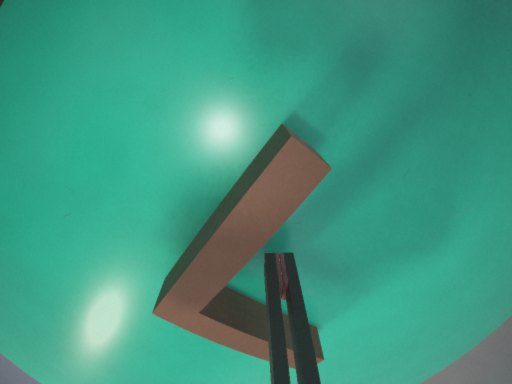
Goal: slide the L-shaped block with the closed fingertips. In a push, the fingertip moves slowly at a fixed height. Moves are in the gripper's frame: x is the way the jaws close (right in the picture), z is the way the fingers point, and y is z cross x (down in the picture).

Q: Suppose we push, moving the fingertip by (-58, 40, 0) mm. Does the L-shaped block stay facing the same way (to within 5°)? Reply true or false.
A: true

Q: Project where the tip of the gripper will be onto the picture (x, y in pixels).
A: (177, 309)

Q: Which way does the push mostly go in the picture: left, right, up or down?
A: left

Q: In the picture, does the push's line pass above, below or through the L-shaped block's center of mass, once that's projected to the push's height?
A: Through it
